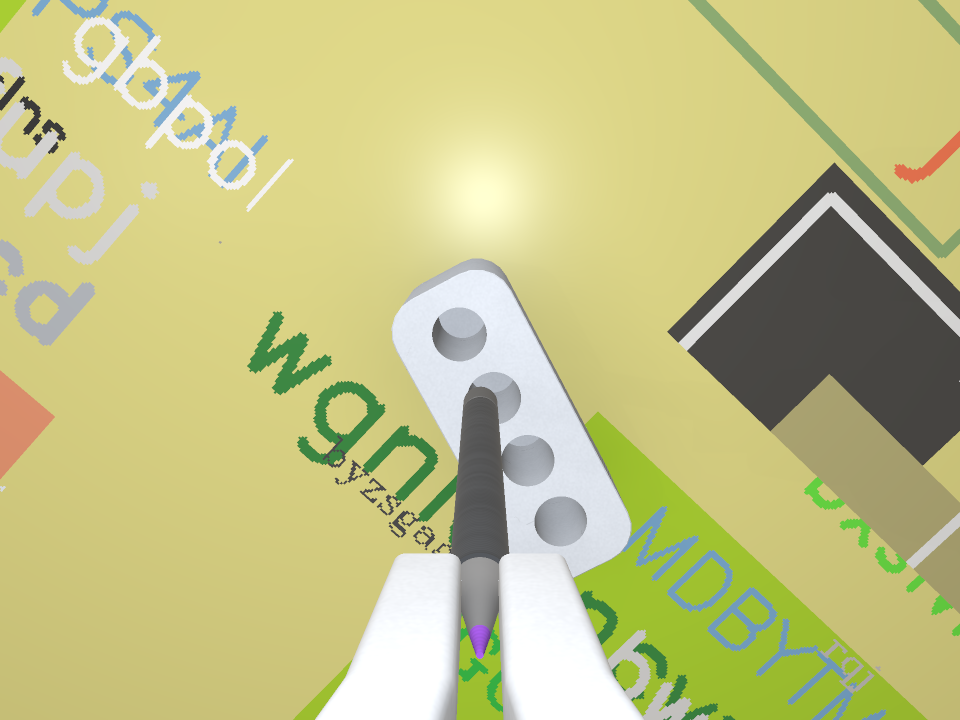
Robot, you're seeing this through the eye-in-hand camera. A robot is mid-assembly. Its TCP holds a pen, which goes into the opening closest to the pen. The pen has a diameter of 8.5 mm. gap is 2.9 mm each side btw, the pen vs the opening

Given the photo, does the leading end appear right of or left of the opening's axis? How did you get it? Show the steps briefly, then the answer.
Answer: Leading end at (480, 402), opening at (494, 398)
Gap along the axis ≈ 12.5 mm
Pushed straight in, it lands at (480, 391)
Its miss has a component of 13.7 px left
Scale that way ≈ 3.8 px/mm
Offset = 13.7 / 3.8 = 3.6 mm
=> Left
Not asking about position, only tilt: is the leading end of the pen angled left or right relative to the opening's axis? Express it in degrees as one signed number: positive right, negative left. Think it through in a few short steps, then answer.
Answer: Leading end at (480, 402)
50 mm back along its center line: (480, 460)
If it were straight, that would be at (480, 460)
The difference has a component of 0.3 px left
At about 5.13 px/mm, that's 0.3 / 5.13 = 0.1 mm
Its rear end leans asin(0.1 / 50) = 0° that way
=> 0
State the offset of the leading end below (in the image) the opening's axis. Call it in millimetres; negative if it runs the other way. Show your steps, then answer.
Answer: Leading end at (480, 402), opening at (494, 398)
Gap along the axis ≈ 12.5 mm
Pushed straight in, it lands at (480, 391)
Its miss has a component of 7.0 px up in the image
Scale that way ≈ 3.71 px/mm
Offset = 7.0 / 3.71 = 1.9 mm
=> -1.9
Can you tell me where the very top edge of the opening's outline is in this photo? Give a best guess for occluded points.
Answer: (494, 372)
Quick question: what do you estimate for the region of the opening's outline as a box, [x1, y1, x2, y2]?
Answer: [467, 372, 520, 424]
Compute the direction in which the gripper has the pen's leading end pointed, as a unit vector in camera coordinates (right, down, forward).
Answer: [0.00, -0.18, 0.98]
